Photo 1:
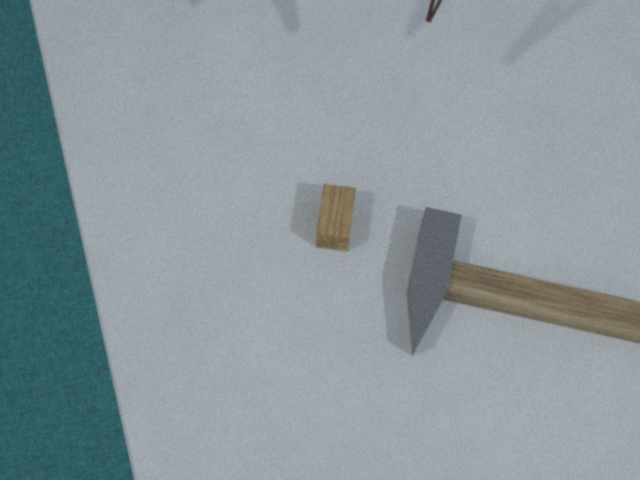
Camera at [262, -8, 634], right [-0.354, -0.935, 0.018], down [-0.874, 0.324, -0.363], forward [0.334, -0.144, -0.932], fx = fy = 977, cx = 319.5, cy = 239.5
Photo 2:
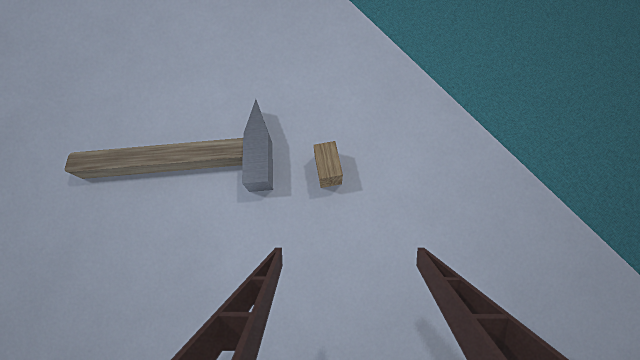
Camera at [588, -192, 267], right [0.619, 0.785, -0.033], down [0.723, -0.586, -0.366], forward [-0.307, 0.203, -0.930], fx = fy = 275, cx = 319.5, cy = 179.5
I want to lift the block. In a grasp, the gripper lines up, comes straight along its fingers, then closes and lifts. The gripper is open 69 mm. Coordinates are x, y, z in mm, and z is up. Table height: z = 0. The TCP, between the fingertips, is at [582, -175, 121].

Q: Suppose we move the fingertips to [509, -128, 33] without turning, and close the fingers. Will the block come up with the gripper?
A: No.

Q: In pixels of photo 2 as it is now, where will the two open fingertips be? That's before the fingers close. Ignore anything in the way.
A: [293, 170] and [367, 169]
